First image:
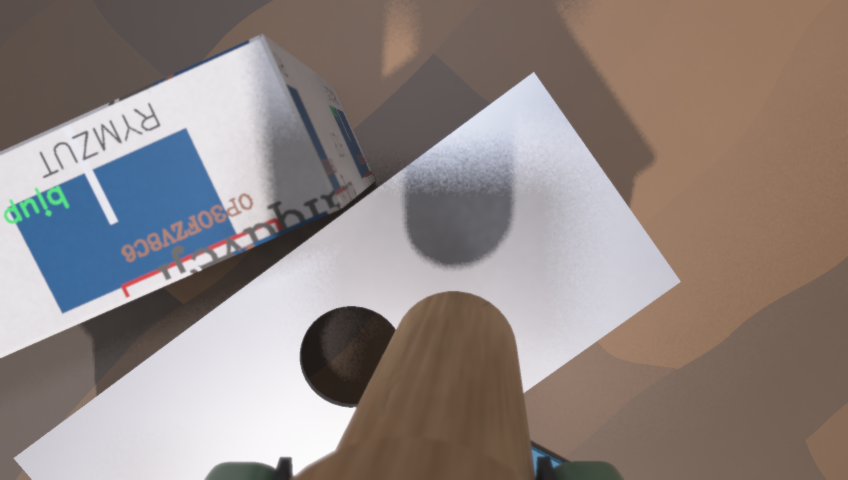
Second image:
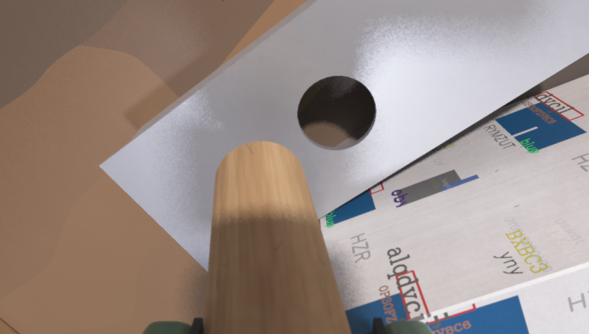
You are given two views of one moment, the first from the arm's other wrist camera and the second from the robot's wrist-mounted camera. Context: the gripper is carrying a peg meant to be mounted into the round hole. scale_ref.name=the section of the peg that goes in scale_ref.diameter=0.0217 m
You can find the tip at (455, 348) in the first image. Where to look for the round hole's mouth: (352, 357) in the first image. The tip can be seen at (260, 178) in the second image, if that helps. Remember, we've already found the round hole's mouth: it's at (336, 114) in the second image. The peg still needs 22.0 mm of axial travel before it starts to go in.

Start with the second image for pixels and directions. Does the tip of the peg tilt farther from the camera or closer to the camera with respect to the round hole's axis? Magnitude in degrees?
closer, 0.4°

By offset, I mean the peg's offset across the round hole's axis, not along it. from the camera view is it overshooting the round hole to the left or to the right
to the left

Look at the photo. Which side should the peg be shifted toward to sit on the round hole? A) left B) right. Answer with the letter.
B

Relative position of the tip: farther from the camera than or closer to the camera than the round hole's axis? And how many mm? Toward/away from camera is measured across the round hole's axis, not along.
farther, 7.2 mm

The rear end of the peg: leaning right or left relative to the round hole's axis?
right

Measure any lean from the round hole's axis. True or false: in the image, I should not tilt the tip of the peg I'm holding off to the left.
True
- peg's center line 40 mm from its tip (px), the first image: (438, 447)
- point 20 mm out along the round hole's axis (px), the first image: (341, 391)
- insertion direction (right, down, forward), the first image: [-0.01, -0.12, 0.99]
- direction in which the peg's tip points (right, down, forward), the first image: [0.09, -0.12, 0.99]
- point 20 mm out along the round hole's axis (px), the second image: (344, 143)
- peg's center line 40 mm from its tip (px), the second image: (271, 291)
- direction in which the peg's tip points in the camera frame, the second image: [-0.12, -0.43, 0.89]
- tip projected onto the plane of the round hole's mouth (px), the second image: (264, 142)
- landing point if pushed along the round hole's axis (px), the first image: (449, 317)
